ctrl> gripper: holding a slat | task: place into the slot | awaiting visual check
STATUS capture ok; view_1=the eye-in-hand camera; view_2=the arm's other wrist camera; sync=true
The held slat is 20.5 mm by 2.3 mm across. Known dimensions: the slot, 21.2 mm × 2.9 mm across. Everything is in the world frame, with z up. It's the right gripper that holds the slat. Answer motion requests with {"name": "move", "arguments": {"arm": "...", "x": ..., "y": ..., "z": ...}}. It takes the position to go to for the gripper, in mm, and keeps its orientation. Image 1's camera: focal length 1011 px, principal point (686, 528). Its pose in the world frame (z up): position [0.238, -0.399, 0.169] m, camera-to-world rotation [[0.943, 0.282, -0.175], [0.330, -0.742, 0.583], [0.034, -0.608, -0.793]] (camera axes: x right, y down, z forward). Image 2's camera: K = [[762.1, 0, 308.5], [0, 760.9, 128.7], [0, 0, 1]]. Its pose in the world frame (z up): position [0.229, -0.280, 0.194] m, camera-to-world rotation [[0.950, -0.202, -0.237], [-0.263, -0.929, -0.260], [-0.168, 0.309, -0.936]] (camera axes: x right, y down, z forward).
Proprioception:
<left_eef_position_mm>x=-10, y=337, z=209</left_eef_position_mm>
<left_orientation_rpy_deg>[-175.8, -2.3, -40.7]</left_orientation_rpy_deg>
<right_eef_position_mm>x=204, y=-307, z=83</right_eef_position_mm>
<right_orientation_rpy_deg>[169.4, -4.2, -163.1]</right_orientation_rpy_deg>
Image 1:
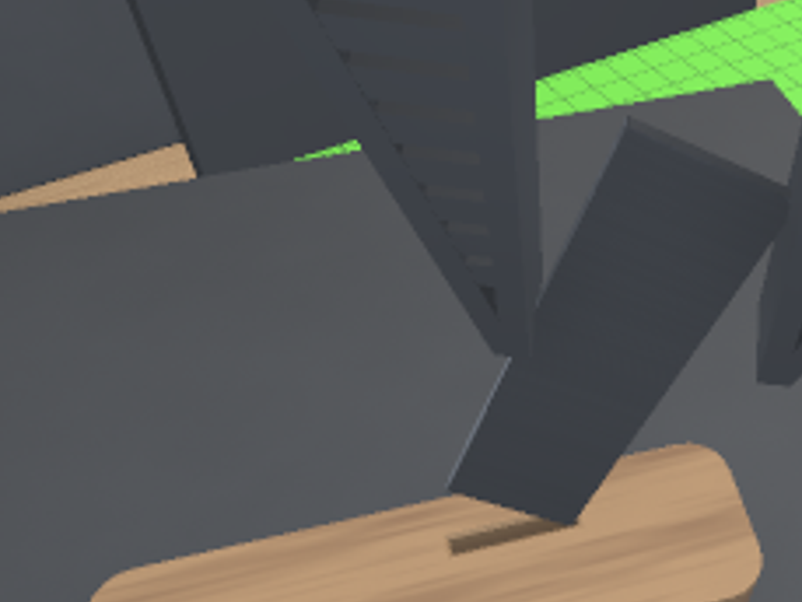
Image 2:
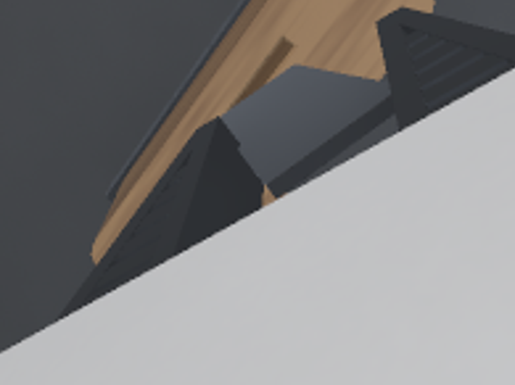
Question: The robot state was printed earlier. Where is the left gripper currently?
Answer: x=-10, y=337, z=209
